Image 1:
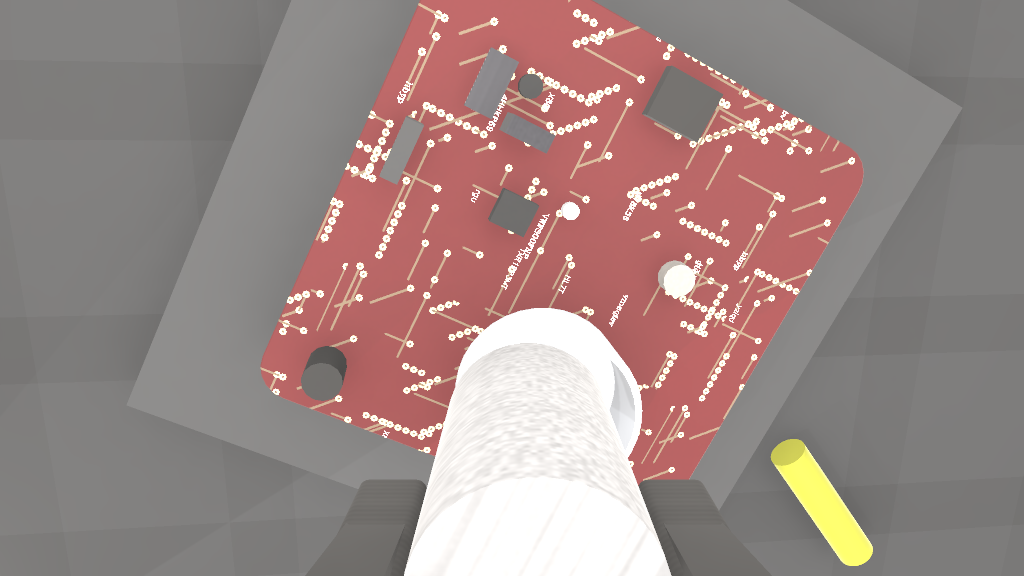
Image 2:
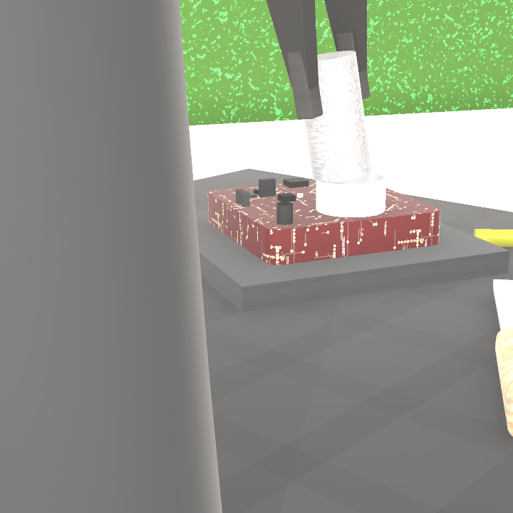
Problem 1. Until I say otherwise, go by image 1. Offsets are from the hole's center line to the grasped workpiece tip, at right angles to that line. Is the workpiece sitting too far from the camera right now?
No
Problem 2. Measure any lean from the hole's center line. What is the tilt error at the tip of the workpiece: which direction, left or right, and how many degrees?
Right, 5°
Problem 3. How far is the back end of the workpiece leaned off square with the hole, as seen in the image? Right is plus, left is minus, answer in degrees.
-5°
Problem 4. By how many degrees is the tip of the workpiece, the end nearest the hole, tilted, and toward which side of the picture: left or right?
5° to the right
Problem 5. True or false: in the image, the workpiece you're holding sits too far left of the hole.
True
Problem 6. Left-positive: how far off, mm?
4.1 mm
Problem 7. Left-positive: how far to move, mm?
-4.1 mm
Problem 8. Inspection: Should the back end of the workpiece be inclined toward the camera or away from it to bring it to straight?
The back end should be inclined 8° away from the camera.
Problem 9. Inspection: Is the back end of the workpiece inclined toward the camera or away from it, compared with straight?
The back end is inclined 8° toward the camera.
